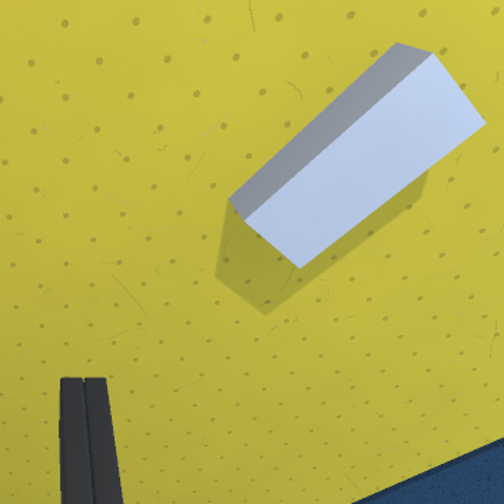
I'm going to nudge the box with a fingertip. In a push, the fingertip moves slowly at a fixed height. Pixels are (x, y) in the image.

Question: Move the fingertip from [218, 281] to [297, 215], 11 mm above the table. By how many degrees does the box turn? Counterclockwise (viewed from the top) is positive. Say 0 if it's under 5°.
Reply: 0
